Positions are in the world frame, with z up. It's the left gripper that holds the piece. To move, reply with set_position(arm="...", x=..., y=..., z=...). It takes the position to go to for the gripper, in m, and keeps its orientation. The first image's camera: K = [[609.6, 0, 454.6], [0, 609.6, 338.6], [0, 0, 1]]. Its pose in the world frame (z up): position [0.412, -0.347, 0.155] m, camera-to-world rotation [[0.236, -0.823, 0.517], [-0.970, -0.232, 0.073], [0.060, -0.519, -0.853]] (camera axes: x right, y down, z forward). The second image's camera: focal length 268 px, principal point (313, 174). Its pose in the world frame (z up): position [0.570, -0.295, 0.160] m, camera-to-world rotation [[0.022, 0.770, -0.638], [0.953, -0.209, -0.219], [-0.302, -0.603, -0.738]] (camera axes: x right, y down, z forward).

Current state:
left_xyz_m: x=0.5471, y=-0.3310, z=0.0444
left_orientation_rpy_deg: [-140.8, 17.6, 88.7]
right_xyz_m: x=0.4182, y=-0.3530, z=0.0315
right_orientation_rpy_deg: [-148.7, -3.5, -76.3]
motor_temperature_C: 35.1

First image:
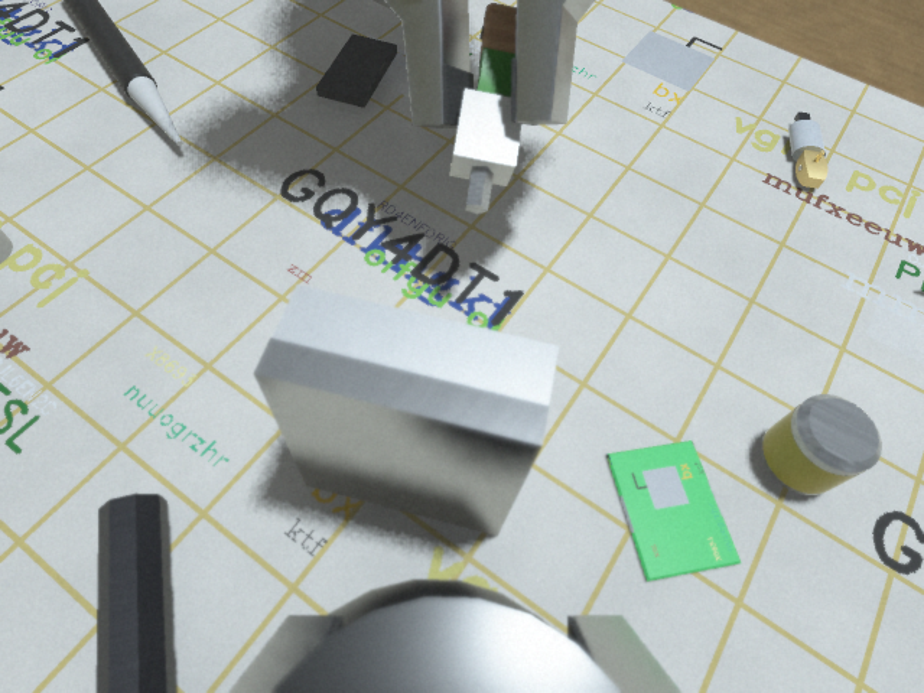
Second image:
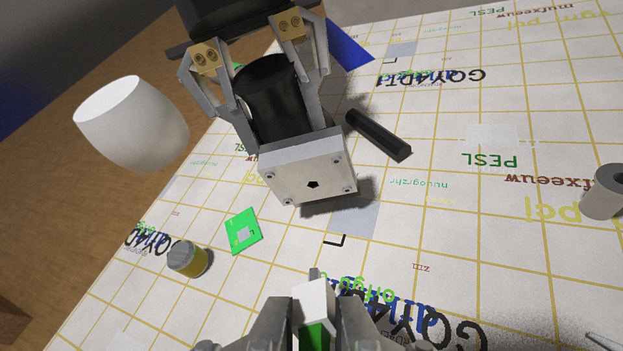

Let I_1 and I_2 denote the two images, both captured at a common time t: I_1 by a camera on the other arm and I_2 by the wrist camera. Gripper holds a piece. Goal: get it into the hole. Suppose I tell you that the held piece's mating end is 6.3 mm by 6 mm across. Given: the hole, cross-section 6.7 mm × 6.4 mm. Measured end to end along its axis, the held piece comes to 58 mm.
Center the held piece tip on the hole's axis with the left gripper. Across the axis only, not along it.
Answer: set_position(arm="left", x=0.5471, y=-0.3300, z=0.0461)
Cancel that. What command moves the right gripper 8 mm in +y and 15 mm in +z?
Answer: set_position(arm="right", x=0.4182, y=-0.3450, z=0.0465)
